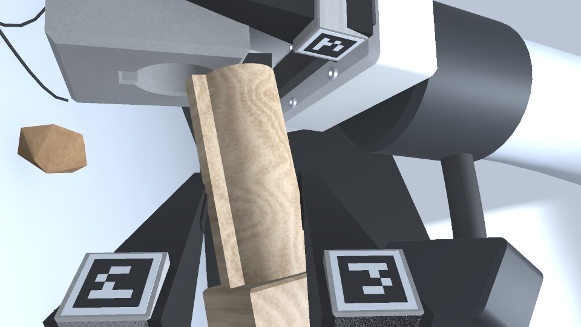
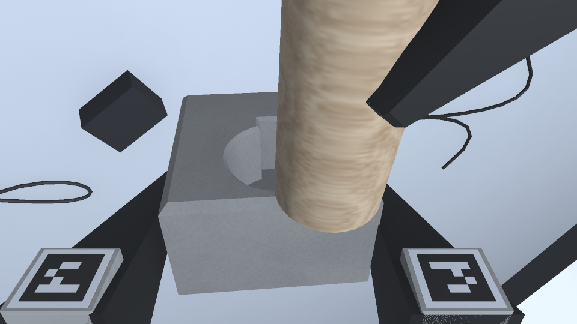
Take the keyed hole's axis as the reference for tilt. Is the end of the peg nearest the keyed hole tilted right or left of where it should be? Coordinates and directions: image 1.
left
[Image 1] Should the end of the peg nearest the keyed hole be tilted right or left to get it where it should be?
right
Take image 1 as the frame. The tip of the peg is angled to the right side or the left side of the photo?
It is angled to the left side.
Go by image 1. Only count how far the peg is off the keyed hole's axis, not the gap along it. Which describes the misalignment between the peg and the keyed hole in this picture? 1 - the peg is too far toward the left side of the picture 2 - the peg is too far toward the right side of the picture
2
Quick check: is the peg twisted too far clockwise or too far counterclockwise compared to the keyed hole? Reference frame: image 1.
clockwise
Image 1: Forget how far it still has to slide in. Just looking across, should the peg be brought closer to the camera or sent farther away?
farther away
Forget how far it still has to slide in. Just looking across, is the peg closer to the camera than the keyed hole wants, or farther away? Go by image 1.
closer
